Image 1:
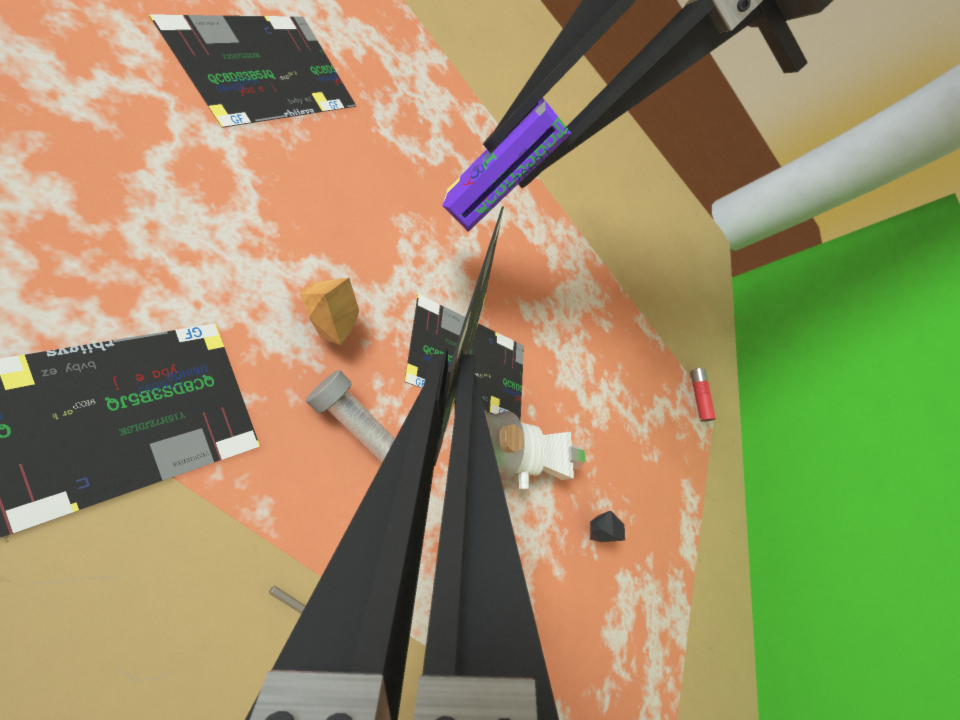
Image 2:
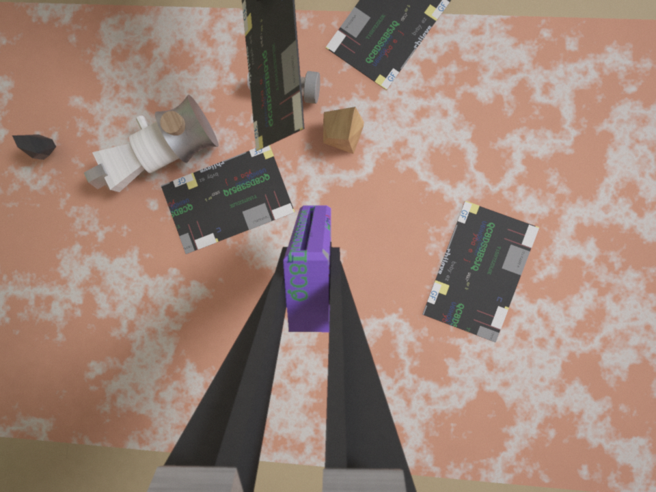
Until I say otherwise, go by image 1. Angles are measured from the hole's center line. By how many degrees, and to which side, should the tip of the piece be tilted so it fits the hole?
10° to the left
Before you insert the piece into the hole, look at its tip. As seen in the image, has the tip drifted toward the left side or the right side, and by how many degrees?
The right side, 10 degrees
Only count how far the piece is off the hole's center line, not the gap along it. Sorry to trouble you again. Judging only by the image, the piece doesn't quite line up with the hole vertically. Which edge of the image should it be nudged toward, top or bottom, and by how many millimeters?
Top, 28.3 mm
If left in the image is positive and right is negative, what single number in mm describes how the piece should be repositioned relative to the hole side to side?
-6.1 mm
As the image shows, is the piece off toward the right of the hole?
No
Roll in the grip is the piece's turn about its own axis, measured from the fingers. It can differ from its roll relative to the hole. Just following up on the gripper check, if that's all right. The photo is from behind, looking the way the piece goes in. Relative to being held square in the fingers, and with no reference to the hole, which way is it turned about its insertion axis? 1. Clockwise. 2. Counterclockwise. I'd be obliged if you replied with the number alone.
1
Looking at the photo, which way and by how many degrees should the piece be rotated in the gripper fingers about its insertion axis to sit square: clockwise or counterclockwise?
counterclockwise, 8°
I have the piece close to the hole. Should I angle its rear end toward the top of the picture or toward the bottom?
Top
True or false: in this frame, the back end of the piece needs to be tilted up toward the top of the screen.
True
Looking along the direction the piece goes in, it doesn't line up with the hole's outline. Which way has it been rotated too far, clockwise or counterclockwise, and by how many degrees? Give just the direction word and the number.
counterclockwise 35
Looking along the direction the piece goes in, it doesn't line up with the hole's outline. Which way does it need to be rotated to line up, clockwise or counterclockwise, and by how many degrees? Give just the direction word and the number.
clockwise 35
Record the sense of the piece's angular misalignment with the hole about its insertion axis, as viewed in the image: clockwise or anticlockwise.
anticlockwise
